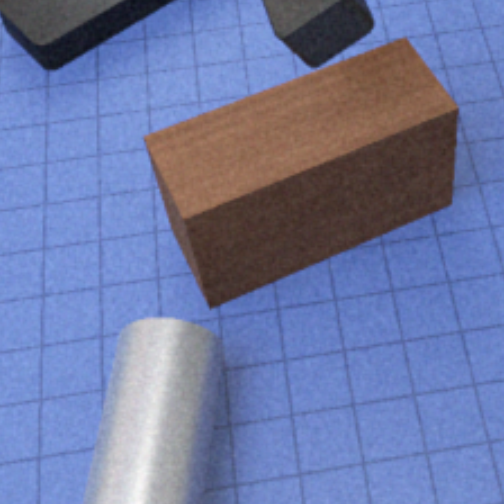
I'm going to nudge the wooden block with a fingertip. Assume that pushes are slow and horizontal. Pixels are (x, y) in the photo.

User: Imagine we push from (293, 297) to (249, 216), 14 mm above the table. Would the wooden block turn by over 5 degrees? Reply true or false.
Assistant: true
